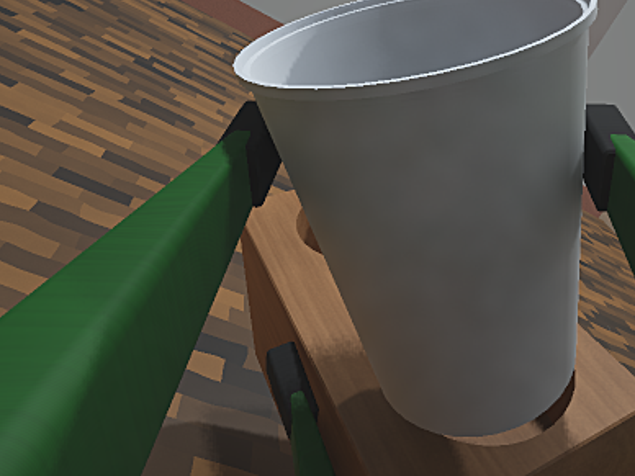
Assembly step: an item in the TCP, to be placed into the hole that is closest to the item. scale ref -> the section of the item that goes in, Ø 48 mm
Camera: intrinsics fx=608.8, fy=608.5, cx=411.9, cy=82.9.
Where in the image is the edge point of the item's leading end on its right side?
[575, 345]
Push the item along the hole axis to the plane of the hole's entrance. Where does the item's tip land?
[471, 397]
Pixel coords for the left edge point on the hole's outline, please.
[389, 349]
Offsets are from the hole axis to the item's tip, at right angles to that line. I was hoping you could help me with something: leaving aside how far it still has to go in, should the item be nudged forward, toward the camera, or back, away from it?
back
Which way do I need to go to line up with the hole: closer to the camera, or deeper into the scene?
Deeper into the scene.
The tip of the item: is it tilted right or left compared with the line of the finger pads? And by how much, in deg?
11° right
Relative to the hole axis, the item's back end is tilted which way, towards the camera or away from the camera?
Away
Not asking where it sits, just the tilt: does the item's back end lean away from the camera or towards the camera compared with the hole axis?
Away
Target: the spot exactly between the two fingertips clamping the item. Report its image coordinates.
[428, 129]
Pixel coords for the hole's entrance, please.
[480, 359]
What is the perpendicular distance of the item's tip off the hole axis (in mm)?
12
